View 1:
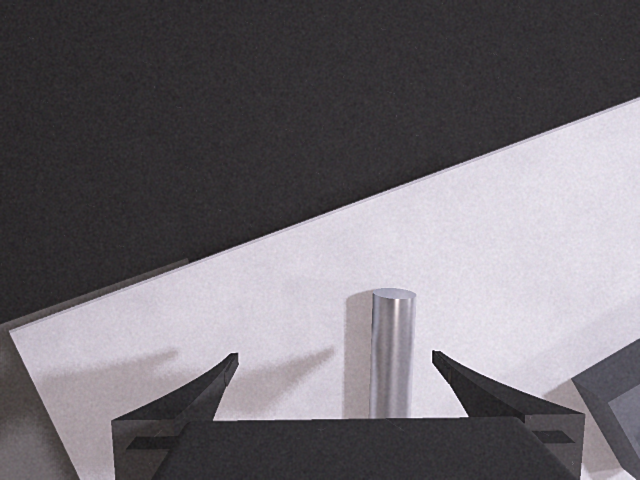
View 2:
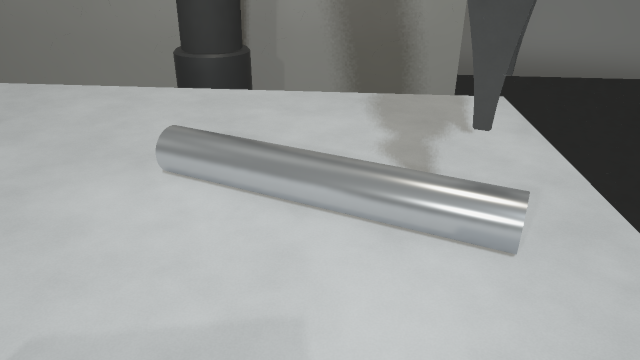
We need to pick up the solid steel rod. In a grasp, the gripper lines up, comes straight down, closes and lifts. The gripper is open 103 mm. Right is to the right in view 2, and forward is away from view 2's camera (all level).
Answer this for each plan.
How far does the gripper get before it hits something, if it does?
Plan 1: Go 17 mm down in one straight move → All the way
